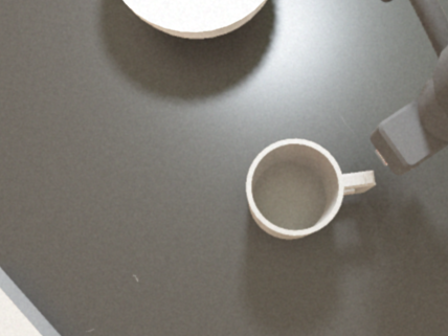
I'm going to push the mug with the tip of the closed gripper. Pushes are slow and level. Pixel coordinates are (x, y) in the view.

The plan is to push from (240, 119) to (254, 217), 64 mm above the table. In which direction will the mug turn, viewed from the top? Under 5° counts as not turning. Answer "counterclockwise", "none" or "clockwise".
counterclockwise
